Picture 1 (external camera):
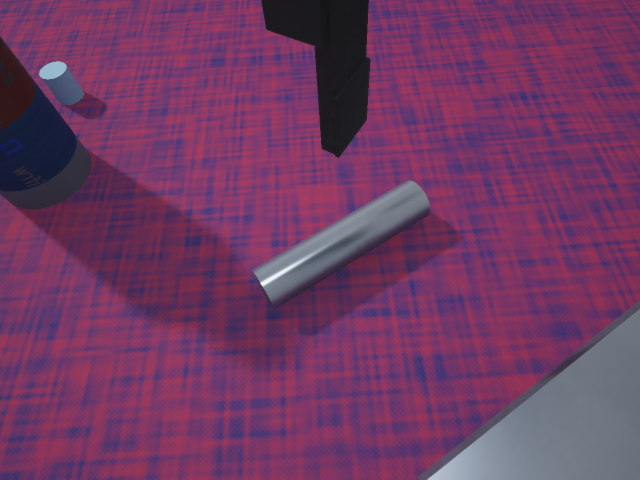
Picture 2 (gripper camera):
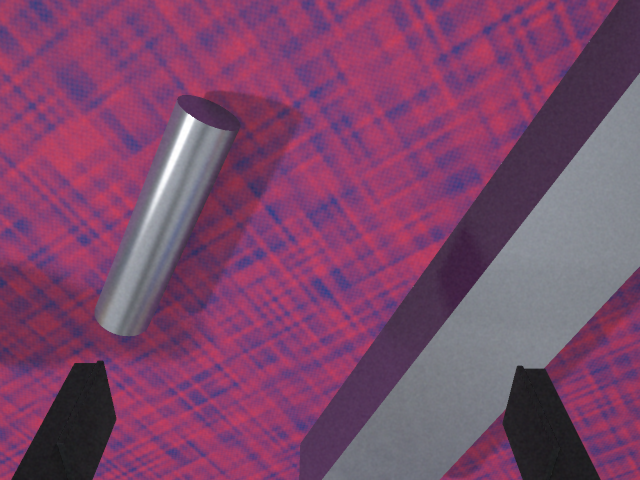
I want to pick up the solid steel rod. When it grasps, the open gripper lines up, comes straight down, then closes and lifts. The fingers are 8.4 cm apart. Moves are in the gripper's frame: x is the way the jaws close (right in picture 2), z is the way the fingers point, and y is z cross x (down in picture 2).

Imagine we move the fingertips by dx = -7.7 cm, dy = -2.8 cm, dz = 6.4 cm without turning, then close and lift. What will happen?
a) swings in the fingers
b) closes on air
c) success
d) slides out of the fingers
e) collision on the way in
e
